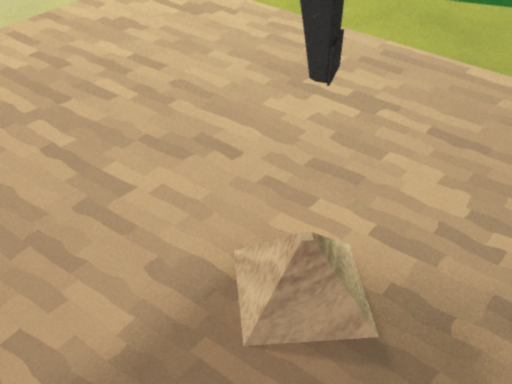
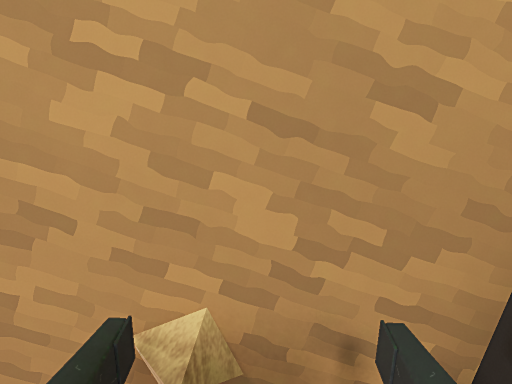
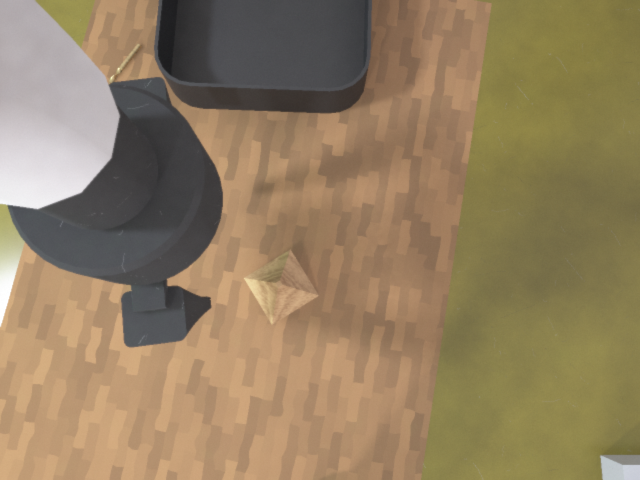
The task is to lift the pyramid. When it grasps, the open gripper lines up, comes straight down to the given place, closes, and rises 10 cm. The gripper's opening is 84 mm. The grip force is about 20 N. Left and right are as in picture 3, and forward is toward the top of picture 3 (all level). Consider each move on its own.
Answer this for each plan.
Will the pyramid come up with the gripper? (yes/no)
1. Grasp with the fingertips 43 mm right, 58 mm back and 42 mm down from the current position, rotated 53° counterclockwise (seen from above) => no
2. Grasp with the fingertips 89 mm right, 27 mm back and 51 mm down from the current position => no
